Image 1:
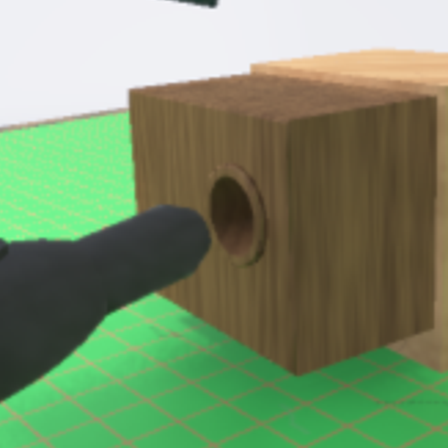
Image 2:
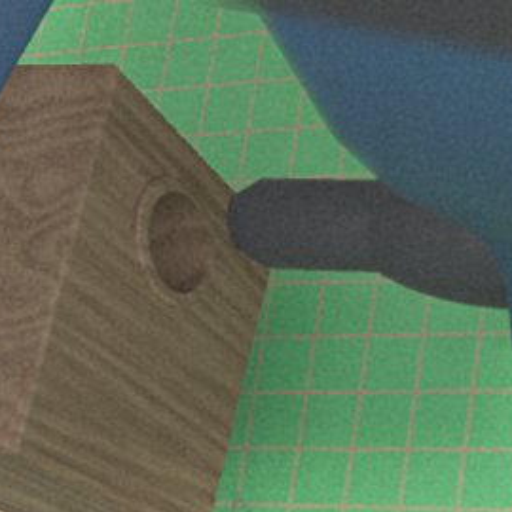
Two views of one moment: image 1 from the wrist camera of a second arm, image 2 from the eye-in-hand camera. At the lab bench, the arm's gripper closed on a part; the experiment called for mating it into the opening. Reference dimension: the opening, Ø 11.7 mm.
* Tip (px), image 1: (195, 231)
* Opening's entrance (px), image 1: (231, 216)
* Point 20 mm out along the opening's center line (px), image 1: (104, 244)
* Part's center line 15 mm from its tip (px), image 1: (102, 272)
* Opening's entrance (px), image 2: (179, 243)
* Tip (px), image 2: (239, 223)
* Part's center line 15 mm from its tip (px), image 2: (359, 226)
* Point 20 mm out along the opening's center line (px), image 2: (325, 249)
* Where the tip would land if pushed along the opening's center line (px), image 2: (185, 221)
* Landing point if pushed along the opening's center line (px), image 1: (242, 220)
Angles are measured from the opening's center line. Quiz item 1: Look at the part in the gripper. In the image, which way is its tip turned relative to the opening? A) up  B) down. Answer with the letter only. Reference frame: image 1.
A
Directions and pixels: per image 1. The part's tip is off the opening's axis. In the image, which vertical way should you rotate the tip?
Down
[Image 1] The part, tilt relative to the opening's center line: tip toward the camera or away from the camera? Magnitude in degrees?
2° away
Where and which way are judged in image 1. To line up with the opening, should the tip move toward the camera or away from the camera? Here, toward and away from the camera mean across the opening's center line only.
Away
